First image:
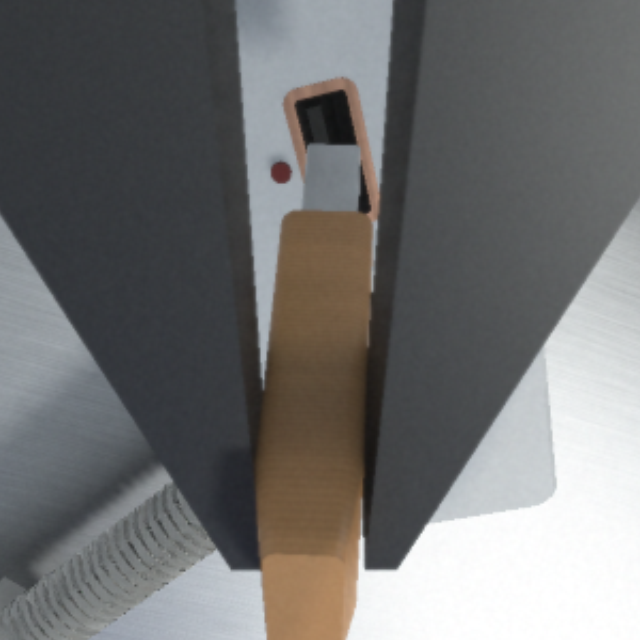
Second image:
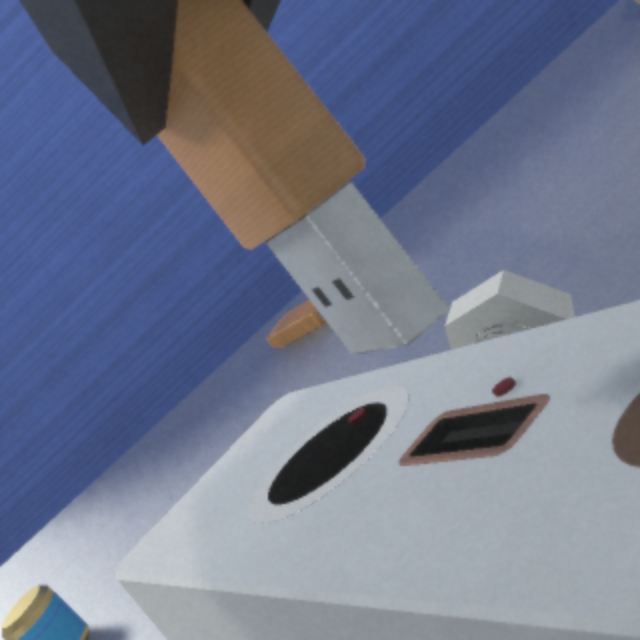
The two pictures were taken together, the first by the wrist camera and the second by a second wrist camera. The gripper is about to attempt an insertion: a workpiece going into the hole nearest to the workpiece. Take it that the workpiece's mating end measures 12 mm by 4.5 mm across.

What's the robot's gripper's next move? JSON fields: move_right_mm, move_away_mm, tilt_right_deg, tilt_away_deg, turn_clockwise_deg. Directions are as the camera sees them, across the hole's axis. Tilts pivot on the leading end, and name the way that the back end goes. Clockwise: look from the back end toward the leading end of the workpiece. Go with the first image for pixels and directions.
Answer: {"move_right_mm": 0.2, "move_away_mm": 1.0, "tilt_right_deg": 3, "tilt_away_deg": -4, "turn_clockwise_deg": -14}
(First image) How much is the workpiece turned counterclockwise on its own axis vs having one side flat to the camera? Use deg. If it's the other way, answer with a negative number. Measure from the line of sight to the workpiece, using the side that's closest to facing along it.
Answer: 3
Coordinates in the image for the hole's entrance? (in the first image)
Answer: (334, 159)
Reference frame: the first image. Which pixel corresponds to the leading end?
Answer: (333, 206)
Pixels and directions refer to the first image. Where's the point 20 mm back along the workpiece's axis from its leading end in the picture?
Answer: (321, 363)
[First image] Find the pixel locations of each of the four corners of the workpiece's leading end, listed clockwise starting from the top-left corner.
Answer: (307, 142), (360, 143), (356, 265), (308, 263)
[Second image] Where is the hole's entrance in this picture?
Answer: (470, 431)
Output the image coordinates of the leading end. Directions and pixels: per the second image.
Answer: (399, 334)
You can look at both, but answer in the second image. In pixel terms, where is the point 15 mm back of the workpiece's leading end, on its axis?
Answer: (280, 181)
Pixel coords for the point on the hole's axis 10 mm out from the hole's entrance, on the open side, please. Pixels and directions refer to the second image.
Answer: (389, 334)
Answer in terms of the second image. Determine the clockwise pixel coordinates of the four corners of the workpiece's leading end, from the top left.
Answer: (352, 356), (392, 323), (452, 309), (407, 347)
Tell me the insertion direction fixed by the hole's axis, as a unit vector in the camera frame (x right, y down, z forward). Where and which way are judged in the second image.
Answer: [0.64, 0.77, 0.02]
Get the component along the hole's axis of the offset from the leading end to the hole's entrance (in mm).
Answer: 9.7
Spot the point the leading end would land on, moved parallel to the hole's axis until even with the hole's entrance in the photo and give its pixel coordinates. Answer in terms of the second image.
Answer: (478, 430)
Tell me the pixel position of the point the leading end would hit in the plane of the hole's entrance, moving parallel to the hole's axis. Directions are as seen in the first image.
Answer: (332, 148)
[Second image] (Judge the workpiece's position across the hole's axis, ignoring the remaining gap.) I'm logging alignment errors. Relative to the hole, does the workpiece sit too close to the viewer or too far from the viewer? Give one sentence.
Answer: It sits too close to the viewer.
